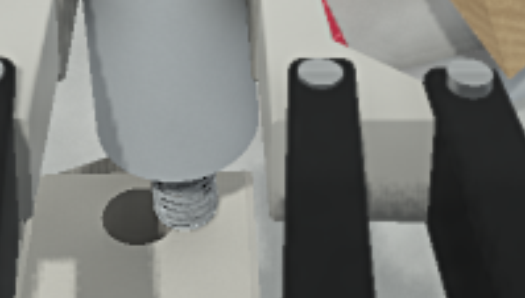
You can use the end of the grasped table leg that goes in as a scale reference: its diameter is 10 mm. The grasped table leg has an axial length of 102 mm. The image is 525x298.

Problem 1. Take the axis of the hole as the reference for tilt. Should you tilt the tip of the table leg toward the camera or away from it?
toward
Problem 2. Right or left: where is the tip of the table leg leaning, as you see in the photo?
right
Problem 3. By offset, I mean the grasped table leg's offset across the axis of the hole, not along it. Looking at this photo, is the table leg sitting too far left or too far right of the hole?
It's sitting too far right.
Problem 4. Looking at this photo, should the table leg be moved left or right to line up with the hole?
It should be moved left.
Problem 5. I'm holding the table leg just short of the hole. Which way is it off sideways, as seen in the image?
Right.
